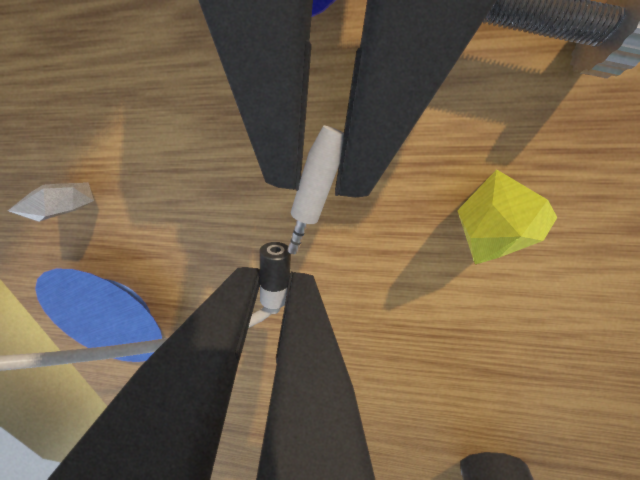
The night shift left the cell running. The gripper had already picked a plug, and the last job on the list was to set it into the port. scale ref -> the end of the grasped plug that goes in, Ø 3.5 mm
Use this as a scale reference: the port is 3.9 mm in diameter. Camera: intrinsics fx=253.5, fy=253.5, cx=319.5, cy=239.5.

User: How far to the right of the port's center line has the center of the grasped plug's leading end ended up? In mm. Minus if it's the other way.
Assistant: 5.7
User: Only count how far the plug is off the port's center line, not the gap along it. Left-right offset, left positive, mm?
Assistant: -5.7 mm
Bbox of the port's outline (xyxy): [270, 246, 281, 252]
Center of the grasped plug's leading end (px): (292, 251)
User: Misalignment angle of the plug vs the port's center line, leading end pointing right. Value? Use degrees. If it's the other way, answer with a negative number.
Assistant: -12
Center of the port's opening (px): (275, 249)
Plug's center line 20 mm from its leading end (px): (310, 198)
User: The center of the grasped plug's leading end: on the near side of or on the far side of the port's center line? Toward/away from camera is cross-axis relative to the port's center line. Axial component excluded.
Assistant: Near side
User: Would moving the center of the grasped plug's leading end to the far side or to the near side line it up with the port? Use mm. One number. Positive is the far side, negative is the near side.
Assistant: 6.7
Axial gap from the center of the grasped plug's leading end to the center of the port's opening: 4.0 mm
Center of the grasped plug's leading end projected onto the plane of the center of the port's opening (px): (291, 261)
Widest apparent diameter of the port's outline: 11 px
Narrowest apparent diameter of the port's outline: 6 px
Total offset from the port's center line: 8.8 mm
